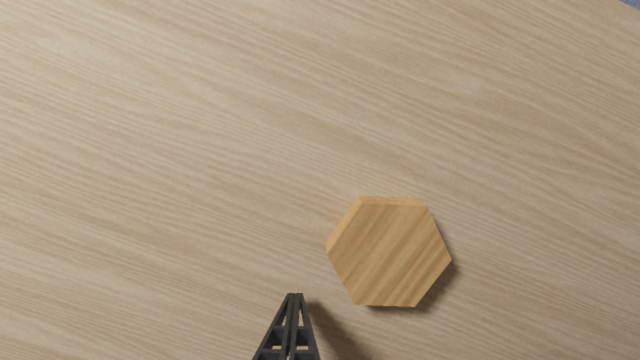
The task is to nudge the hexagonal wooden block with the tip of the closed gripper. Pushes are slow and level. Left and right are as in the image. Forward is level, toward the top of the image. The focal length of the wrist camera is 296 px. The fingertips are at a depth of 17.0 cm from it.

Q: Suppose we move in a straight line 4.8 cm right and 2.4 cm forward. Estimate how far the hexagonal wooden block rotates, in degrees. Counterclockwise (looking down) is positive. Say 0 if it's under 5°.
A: 0

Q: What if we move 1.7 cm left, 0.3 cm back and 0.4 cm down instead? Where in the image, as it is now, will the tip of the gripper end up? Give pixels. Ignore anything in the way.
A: (267, 298)

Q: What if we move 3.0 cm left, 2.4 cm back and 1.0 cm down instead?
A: (248, 324)

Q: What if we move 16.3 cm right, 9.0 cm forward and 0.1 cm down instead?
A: (606, 139)

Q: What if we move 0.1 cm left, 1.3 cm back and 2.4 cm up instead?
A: (289, 349)
